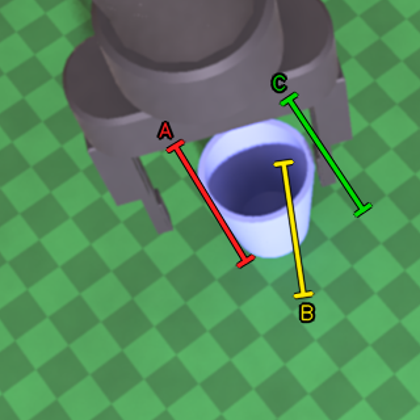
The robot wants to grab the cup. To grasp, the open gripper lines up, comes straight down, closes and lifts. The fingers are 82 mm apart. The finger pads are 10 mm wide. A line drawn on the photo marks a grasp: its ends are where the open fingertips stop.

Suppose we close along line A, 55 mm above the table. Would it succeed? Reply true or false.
false
